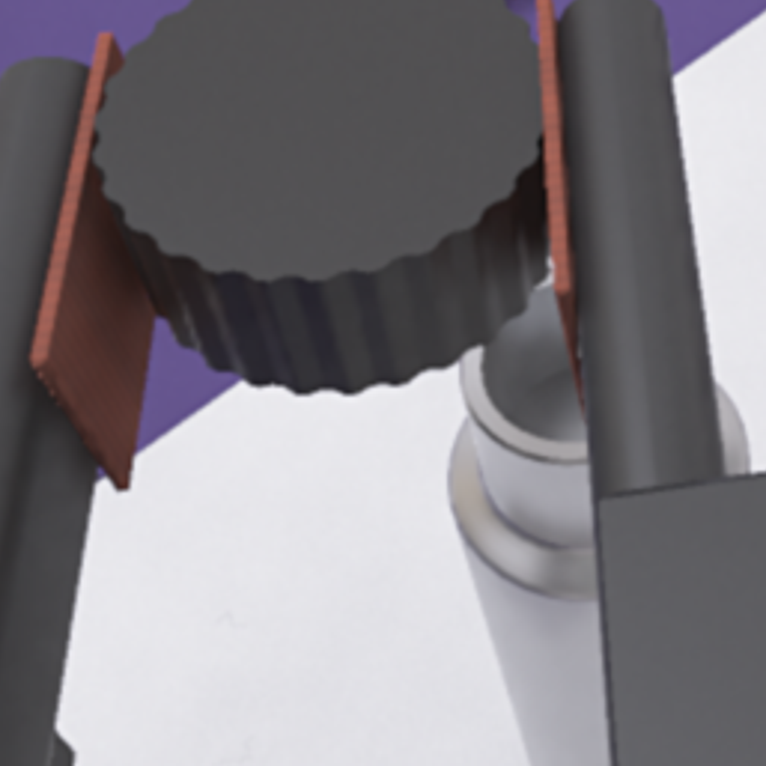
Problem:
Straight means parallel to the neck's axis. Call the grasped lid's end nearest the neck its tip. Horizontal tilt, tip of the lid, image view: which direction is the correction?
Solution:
Right

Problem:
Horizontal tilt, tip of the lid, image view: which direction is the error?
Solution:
Left

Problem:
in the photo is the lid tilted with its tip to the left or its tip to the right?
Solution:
left

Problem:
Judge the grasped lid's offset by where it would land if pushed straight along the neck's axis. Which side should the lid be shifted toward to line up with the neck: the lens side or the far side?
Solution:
the far side

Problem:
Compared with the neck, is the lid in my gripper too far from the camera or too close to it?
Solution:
It's too close to the camera.

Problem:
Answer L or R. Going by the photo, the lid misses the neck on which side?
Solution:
L

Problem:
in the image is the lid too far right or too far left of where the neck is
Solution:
too far left
